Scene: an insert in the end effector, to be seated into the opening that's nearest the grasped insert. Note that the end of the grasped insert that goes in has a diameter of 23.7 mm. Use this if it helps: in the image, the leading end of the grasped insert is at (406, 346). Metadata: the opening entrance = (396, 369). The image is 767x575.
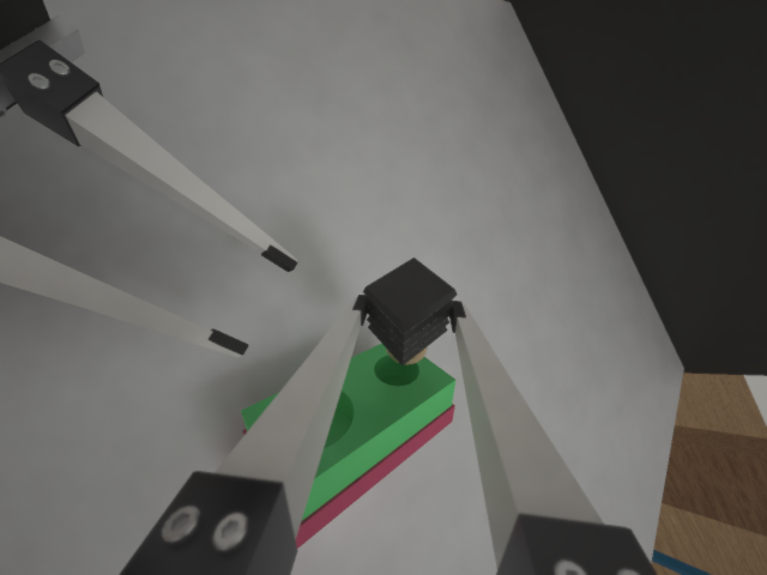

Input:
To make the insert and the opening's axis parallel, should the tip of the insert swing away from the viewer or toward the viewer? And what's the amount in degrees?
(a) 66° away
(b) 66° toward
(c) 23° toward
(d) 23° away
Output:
c
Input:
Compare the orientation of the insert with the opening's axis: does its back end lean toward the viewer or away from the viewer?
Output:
toward
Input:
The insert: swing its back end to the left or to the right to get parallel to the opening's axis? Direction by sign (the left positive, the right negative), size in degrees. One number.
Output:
0
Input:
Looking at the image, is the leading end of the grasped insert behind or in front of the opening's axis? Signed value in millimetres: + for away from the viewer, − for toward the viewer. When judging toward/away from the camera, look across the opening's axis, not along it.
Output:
3
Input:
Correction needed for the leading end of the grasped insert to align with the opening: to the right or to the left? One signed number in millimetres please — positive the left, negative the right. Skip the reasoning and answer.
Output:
5
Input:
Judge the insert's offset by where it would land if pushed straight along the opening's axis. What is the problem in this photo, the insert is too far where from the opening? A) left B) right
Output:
B
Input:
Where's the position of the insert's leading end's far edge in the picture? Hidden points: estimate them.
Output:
(406, 329)
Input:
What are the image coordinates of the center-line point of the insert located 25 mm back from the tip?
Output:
(407, 322)
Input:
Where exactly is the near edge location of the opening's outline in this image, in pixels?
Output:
(395, 385)
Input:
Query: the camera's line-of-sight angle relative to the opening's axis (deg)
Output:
48°
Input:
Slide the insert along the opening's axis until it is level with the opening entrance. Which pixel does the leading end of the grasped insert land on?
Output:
(405, 366)
